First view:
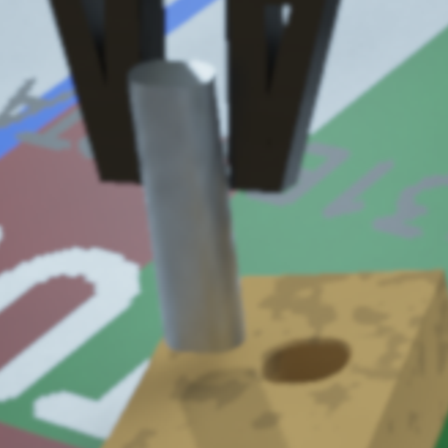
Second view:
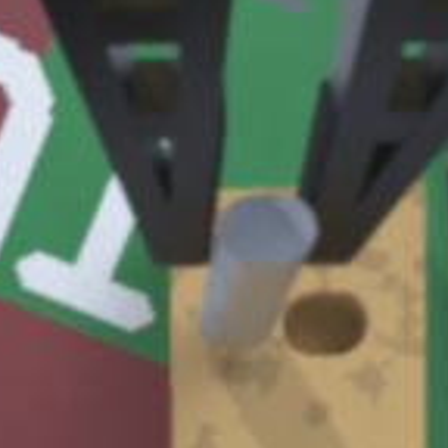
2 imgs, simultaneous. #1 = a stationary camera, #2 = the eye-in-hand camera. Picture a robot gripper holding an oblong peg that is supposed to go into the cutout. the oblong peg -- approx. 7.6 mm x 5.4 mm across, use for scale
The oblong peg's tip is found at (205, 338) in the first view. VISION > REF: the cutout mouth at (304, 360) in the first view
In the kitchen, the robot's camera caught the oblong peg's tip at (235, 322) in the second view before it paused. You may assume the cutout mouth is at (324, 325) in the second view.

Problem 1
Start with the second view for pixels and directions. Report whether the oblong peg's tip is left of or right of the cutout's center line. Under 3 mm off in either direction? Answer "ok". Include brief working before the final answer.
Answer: Bottom at (235, 322), cutout at (324, 325)
Gap along the axis ≈ 2.8 mm
Pushed straight in, it lands at (236, 327)
Its miss has a component of 88.7 px left
Scale that way ≈ 9.95 px/mm
Offset = 88.7 / 9.95 = 8.9 mm
=> left
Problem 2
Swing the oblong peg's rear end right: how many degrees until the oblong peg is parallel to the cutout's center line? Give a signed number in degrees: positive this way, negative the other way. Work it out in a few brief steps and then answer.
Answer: Bottom at (235, 322)
20 mm back along its center line: (257, 257)
If it were straight, that would be at (228, 284)
The difference has a component of 28.5 px right
At about 12.08 px/mm, that's 28.5 / 12.08 = 2.4 mm
Its rear end leans asin(2.4 / 20) = 7° that way, so its bottom points left
=> -7
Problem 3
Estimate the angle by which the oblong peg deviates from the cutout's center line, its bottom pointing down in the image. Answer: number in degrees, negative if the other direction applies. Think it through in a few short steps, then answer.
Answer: Bottom at (235, 322)
20 mm back along its center line: (257, 257)
If it were straight, that would be at (228, 284)
The difference has a component of 27.2 px up in the image
At about 12.04 px/mm, that's 27.2 / 12.04 = 2.3 mm
Its rear end leans asin(2.3 / 20) = 7° that way, so its bottom points down in the image
=> 7
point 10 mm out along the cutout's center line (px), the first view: (277, 271)
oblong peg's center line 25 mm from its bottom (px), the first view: (173, 92)
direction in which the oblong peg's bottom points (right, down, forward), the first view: [0.01, 0.87, 0.49]
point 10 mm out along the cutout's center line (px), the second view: (329, 308)
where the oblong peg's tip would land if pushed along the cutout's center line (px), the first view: (213, 362)
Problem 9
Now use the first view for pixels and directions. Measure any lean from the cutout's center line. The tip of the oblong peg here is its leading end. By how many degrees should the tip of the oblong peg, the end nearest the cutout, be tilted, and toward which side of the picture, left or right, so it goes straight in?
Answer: 9° to the right
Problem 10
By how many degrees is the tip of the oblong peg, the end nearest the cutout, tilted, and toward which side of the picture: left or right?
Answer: 9° to the left
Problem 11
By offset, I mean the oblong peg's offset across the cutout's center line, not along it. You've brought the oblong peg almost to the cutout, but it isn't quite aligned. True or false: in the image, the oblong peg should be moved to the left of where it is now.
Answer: False
